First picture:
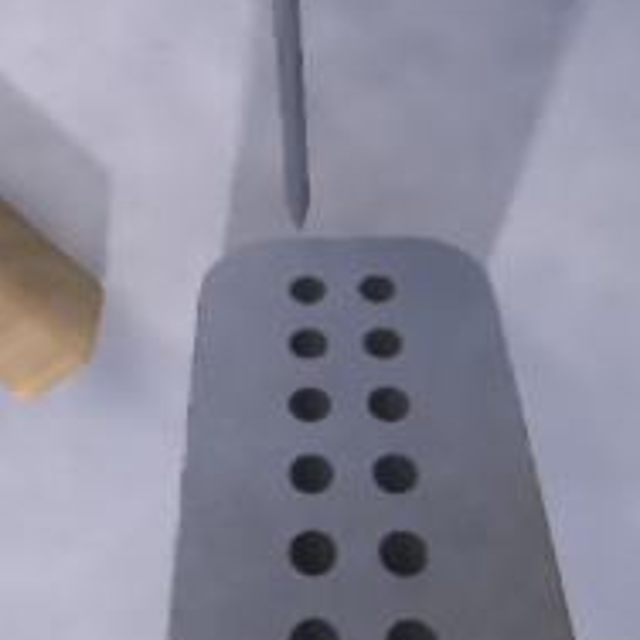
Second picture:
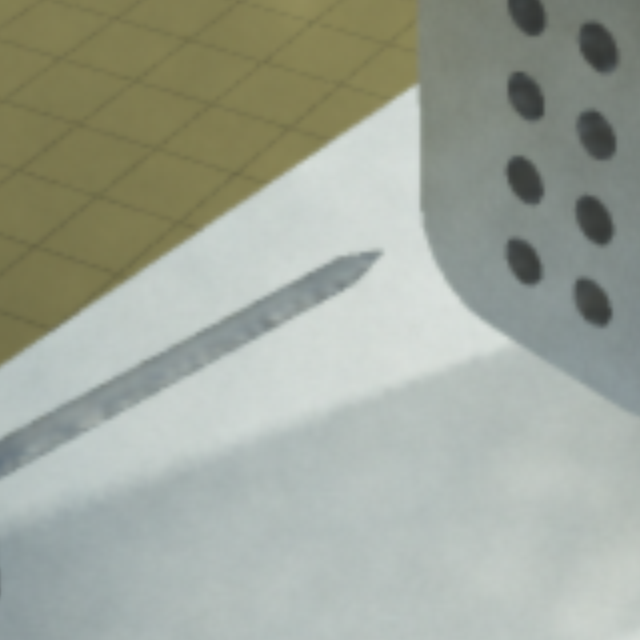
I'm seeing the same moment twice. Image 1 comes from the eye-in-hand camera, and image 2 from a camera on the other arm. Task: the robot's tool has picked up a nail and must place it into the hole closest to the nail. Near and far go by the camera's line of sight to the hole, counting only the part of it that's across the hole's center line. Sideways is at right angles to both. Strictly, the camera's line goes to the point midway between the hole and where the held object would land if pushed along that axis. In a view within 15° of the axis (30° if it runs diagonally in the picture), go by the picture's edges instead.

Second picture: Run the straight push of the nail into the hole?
Yes. It's lined up and straight, so guide it straight in.
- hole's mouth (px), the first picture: (309, 404)
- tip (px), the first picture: (299, 231)
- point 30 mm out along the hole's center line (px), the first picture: (298, 206)
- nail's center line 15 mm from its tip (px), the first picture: (292, 120)
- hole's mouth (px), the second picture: (596, 135)
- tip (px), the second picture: (382, 251)
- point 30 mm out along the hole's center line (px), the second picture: (351, 267)
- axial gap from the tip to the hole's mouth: 26.5 mm
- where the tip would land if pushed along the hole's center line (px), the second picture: (596, 135)
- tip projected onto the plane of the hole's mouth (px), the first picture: (309, 404)
